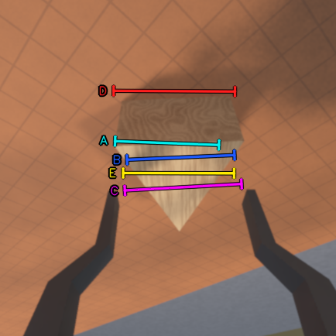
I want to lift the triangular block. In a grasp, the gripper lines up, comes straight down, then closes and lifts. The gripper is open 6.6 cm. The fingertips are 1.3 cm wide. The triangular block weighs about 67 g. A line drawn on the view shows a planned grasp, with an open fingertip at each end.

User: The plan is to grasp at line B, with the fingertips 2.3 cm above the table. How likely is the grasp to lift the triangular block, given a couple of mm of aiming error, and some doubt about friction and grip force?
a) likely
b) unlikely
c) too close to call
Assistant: a
